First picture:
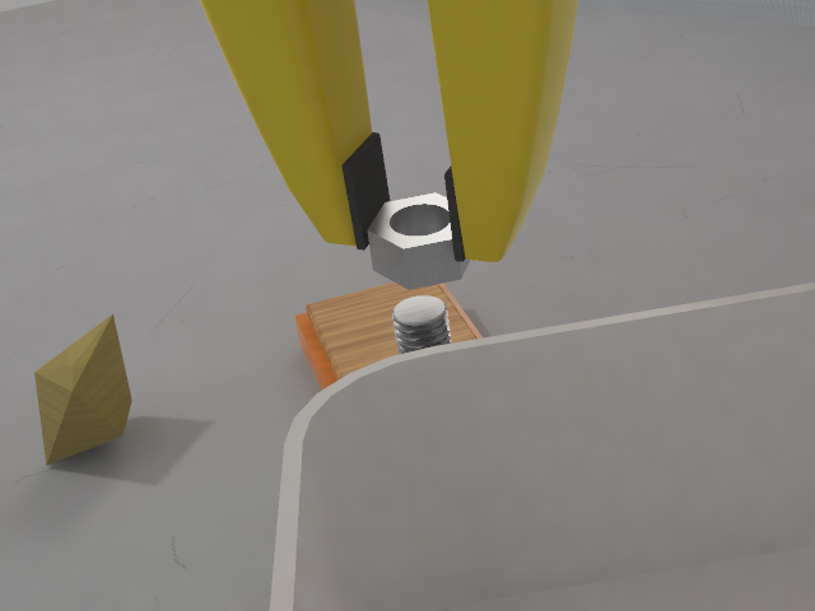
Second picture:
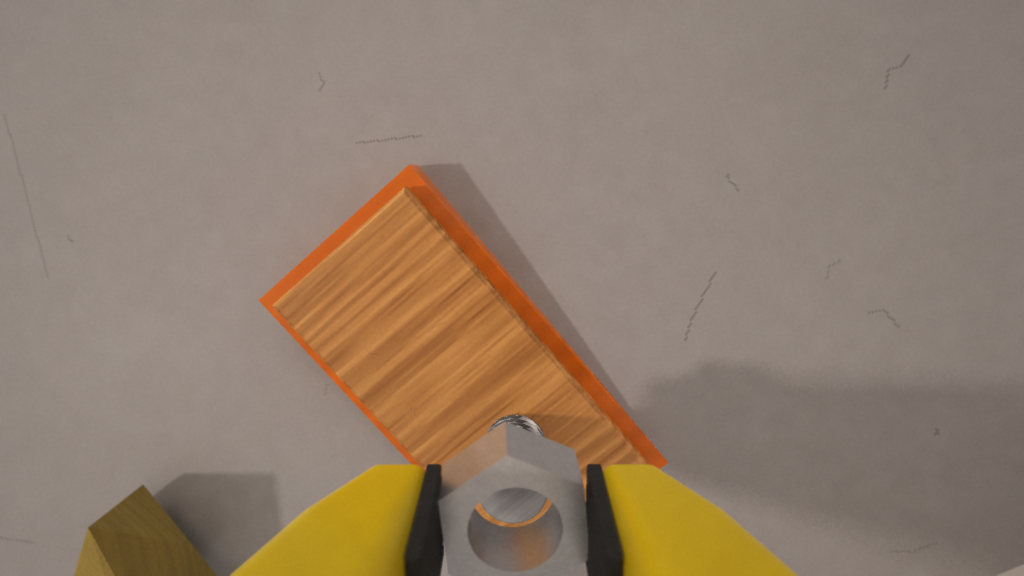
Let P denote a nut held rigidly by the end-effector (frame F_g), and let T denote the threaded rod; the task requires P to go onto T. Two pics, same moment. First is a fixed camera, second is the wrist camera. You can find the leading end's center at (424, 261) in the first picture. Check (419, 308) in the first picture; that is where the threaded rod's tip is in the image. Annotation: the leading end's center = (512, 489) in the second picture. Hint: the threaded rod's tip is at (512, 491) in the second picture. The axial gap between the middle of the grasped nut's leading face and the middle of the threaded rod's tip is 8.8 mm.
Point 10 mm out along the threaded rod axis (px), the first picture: (413, 267)
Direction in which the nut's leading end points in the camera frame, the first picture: [0.10, 0.81, 0.58]
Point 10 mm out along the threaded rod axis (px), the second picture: (511, 524)
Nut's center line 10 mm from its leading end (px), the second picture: (515, 529)
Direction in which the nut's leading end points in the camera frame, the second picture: [-0.04, -0.24, 0.97]
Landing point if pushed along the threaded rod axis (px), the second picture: (513, 463)
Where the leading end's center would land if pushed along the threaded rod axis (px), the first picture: (429, 297)
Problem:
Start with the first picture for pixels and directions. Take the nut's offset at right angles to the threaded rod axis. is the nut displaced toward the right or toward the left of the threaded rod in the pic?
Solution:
toward the right
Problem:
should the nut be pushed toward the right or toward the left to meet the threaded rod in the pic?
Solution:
toward the left
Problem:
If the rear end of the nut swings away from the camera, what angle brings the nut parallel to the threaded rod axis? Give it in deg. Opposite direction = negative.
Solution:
5
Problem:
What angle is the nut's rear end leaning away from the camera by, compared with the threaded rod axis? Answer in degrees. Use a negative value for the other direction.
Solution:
-5
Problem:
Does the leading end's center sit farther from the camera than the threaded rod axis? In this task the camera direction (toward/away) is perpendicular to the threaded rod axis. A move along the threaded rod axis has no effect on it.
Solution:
Yes
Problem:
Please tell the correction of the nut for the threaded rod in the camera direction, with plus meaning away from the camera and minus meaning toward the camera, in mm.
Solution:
-4.3 mm
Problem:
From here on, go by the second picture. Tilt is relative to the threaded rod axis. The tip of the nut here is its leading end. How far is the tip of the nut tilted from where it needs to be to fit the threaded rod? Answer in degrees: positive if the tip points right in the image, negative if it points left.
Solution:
-4°
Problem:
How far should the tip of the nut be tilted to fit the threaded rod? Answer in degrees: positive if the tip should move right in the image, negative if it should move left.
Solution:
+4°
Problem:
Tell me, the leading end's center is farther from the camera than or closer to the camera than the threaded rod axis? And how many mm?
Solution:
4.9 mm closer
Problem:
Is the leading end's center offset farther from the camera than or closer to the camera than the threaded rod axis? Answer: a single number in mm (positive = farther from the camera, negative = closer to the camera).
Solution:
-4.9
